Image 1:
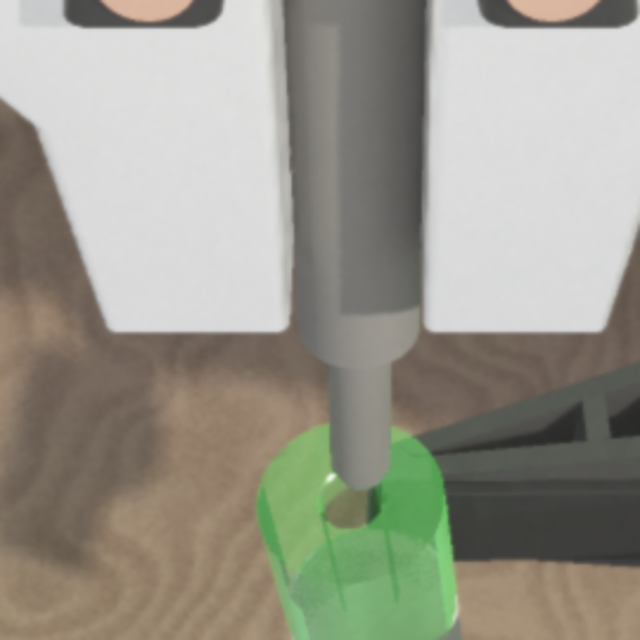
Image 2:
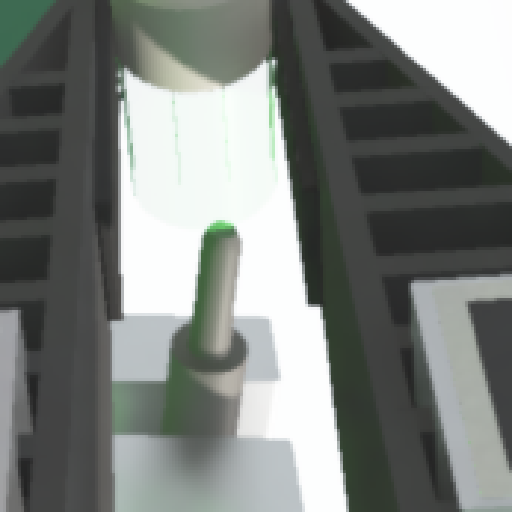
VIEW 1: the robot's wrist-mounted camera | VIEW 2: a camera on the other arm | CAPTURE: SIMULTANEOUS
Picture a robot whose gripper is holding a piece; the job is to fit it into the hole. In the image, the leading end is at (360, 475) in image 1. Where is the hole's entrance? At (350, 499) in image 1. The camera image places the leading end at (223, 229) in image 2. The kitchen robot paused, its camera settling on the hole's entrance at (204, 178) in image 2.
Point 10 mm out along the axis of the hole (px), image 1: (333, 418)
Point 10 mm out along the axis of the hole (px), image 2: (210, 260)
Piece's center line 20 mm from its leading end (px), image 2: (202, 397)
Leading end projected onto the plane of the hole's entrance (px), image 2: (220, 187)
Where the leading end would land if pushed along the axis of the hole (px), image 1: (368, 514)
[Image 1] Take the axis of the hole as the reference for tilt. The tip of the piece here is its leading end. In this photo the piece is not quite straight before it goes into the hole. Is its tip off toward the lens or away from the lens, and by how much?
Toward the lens, 8°
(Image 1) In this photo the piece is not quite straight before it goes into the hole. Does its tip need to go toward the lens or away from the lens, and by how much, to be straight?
Away from the lens, 8°
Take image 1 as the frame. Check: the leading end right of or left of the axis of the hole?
Right
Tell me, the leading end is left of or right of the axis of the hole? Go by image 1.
Right
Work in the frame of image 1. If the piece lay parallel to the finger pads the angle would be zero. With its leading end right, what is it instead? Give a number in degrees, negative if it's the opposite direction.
0
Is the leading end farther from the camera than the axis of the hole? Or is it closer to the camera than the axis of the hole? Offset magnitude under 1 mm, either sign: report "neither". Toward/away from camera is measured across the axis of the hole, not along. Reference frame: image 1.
Closer
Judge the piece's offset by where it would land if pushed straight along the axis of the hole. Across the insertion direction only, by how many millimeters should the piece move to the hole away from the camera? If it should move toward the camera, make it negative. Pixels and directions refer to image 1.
+1 mm
